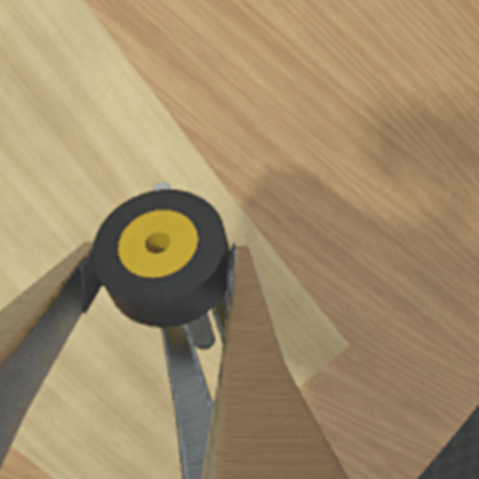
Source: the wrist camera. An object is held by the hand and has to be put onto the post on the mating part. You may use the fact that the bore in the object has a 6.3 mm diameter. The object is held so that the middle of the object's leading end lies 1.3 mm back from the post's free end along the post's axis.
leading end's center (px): [169, 271]
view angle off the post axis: 38°
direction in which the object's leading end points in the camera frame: [0.10, 0.68, 0.72]
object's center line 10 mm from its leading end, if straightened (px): [162, 251]
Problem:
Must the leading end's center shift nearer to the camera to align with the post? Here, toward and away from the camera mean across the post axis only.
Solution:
no
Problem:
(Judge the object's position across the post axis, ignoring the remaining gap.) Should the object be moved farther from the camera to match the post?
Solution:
Yes
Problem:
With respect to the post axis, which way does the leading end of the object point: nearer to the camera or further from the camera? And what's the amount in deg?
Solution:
nearer, 3°
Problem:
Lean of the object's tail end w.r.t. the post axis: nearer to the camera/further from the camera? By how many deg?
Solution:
further, 3°
